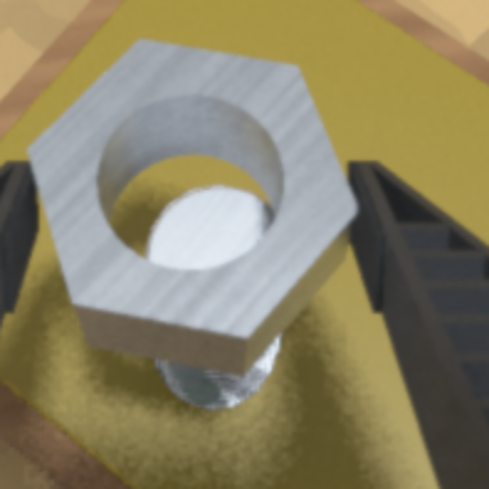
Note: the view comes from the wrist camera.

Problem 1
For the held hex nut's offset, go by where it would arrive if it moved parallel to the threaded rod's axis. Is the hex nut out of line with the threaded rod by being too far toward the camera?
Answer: No

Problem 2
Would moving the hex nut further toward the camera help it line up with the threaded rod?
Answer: Yes

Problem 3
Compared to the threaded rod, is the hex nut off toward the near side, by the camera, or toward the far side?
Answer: Toward the far side, 1.6 mm.

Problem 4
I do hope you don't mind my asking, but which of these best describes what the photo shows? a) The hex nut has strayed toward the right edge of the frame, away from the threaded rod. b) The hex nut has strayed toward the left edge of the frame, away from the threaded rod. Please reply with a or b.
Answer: b

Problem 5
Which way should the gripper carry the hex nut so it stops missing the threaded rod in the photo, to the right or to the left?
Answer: It should carry it to the right.

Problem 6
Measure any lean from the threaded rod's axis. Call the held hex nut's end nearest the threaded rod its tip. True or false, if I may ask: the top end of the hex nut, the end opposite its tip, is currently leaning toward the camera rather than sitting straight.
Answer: False

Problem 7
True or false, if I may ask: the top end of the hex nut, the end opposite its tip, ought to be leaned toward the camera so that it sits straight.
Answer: True
